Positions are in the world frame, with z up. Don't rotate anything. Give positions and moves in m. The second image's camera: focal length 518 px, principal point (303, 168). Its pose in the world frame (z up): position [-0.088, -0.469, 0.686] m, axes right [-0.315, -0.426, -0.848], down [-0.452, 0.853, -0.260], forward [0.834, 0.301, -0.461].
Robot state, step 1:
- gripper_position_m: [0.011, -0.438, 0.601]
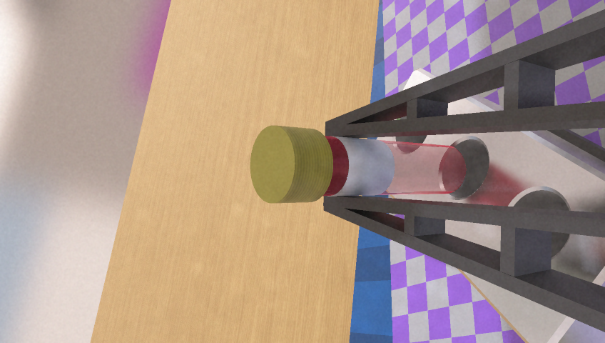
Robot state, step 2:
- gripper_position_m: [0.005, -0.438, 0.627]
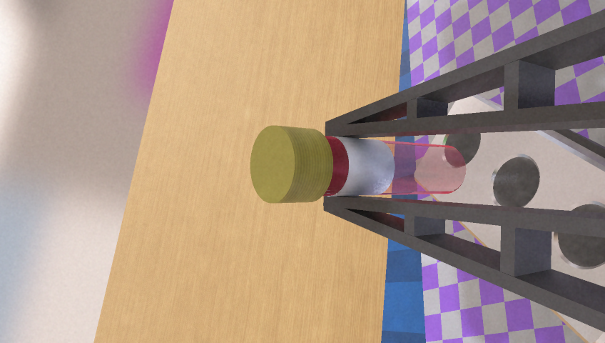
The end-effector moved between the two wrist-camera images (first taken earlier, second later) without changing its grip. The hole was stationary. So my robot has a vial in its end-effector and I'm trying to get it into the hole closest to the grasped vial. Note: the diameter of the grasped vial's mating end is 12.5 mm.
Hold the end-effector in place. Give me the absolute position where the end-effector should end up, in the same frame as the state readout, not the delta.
[0.005, -0.438, 0.627]
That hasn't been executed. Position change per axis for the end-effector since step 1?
[-0.006, 0.000, 0.026]
